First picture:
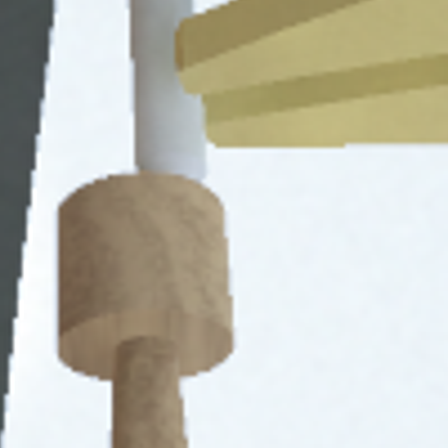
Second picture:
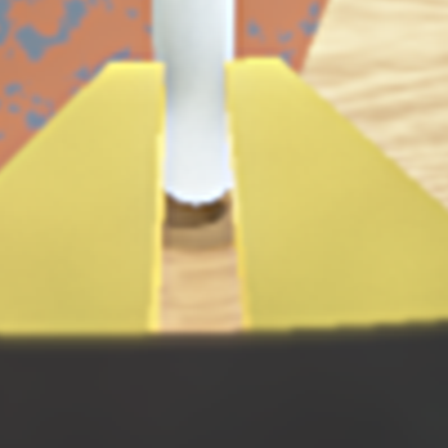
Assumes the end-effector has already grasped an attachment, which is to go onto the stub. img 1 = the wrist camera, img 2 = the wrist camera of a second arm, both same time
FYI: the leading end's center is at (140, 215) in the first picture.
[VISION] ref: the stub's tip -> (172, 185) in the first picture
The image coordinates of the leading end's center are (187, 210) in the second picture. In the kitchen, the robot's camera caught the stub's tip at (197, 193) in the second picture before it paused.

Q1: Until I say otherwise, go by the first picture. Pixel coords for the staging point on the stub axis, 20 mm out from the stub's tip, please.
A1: (181, 347)
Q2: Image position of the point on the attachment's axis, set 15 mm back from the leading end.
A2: (145, 337)
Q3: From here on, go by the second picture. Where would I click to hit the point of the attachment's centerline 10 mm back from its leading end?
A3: (189, 286)
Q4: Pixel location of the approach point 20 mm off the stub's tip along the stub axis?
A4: (200, 347)
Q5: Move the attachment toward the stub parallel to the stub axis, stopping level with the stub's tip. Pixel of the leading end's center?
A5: (186, 179)
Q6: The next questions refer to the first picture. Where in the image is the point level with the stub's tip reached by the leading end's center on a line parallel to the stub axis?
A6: (139, 186)
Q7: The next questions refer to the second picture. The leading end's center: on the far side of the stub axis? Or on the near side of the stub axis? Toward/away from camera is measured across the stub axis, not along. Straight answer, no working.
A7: Far side
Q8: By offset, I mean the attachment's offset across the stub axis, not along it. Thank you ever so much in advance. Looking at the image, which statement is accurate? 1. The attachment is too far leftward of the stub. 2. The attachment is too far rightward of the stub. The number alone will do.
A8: 1
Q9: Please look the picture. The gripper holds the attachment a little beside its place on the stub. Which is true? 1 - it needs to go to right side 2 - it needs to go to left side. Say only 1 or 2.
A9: 1
